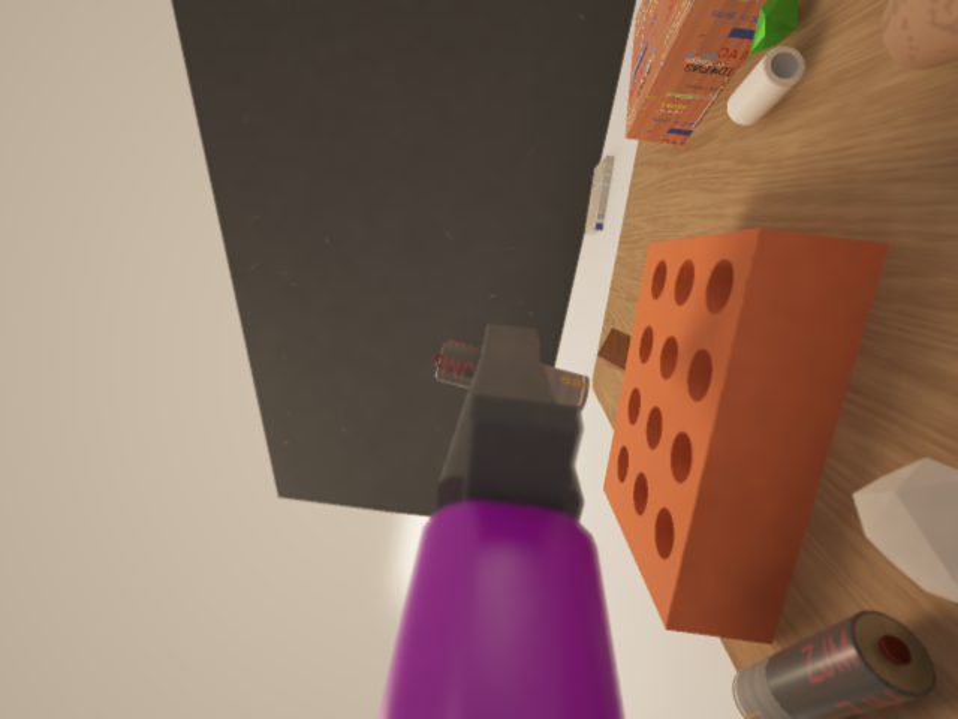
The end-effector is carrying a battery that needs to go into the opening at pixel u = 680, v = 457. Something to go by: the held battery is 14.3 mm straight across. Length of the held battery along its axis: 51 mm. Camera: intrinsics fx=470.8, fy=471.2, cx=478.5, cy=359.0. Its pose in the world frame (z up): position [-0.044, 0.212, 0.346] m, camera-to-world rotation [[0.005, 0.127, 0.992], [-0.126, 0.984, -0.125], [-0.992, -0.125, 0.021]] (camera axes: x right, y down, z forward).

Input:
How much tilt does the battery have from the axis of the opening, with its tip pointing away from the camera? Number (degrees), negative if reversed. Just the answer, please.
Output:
+2
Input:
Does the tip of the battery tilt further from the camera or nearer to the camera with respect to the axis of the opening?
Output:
Further
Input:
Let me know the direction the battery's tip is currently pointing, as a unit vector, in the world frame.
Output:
[0.04, 0.13, -0.99]
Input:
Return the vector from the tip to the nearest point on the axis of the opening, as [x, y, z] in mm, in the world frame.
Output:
[-21.4, 15.5, 0.0]
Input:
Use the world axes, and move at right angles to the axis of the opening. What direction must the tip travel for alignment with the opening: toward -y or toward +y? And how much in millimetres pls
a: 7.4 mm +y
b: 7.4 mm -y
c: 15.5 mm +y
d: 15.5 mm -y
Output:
c
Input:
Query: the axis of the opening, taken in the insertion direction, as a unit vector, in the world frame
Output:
[0.00, 0.00, -1.00]
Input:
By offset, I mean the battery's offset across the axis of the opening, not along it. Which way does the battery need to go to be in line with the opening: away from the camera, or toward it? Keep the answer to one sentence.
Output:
It needs to go toward the camera.
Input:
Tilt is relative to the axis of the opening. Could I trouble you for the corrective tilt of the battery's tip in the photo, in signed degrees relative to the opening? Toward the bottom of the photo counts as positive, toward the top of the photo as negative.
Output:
-7°
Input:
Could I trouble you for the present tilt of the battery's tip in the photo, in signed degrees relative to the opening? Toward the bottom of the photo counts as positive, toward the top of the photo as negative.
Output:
+7°
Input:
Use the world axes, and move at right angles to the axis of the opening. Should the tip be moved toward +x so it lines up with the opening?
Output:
No
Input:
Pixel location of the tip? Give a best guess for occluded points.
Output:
[583, 396]
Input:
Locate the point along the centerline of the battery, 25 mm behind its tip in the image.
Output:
[512, 377]
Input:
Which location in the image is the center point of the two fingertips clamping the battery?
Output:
[507, 364]
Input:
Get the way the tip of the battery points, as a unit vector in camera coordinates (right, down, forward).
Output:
[0.97, 0.25, 0.00]
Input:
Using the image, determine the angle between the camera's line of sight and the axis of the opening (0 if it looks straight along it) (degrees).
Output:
67
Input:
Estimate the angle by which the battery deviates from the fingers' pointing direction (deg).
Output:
93
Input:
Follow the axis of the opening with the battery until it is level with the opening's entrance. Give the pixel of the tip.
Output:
[657, 405]
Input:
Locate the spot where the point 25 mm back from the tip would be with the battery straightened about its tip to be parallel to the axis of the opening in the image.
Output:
[510, 387]
